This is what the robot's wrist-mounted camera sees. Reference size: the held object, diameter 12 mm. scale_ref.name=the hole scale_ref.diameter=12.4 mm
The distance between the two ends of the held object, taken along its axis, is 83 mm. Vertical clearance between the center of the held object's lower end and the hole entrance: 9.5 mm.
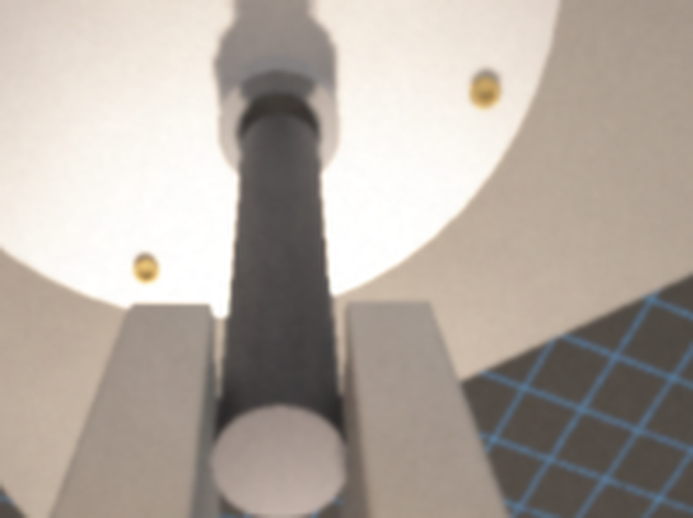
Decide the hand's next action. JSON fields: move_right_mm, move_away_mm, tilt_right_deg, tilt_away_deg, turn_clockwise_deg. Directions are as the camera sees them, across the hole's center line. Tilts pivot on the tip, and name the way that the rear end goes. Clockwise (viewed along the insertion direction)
{"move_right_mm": -0.2, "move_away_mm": -0.1, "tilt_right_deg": 0, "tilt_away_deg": 0, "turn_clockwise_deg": 0}
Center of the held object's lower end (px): [280, 154]
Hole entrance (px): [278, 133]
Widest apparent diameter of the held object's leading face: 81 px
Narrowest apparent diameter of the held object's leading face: 78 px
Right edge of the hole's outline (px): [318, 133]
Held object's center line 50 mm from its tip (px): [280, 301]
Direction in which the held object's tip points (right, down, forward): [0.00, -0.52, 0.85]
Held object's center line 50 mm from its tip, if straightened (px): [280, 302]
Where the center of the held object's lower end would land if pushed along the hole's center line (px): [280, 133]
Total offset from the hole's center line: 0.2 mm
